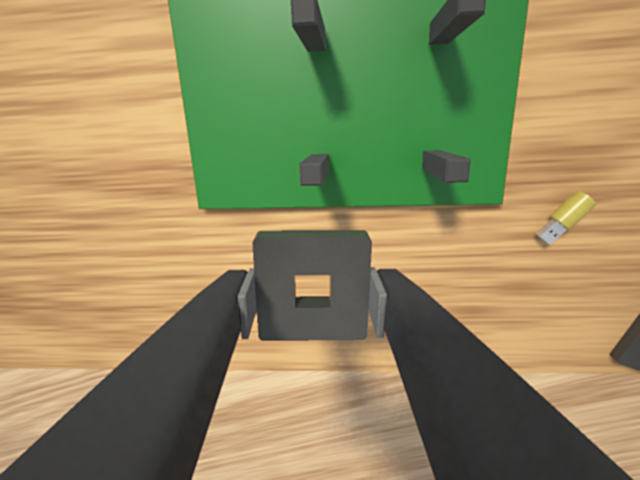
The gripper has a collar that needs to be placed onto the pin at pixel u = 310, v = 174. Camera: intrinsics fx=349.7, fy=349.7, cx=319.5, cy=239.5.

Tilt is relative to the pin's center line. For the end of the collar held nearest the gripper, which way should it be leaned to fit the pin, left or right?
left

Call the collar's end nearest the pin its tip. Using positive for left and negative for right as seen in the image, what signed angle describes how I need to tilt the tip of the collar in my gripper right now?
-6°

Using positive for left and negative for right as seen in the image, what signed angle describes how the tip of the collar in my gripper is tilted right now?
6°

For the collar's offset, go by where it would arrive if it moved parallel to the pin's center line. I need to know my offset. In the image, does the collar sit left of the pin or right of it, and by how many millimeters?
Right of it, 4.9 mm

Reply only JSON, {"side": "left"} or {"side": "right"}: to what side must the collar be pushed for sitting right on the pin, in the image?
{"side": "left"}

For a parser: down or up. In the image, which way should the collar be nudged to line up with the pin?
up

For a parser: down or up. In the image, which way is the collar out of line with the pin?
down

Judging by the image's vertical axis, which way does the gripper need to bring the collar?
Up

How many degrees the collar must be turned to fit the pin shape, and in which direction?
2° counterclockwise

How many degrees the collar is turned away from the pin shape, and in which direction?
2° clockwise
